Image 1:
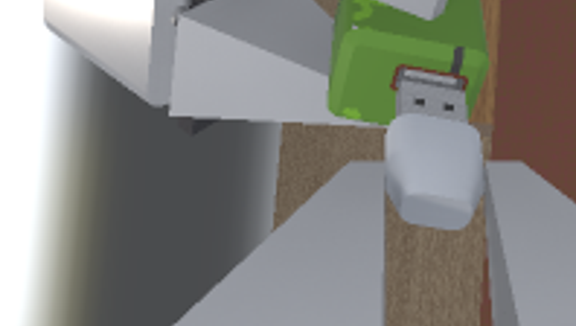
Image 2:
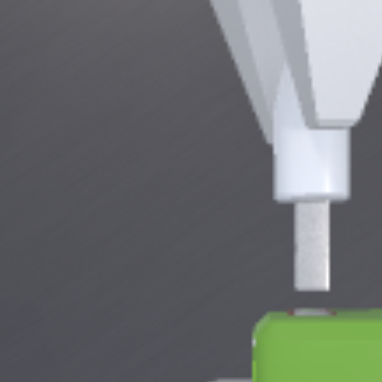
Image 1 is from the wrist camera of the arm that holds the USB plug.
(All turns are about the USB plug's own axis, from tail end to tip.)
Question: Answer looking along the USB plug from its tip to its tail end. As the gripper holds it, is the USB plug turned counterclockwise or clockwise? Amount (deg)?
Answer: Counterclockwise, 14 degrees
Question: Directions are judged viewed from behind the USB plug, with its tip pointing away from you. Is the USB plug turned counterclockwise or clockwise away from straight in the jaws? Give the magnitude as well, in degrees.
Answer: Clockwise, 14 degrees
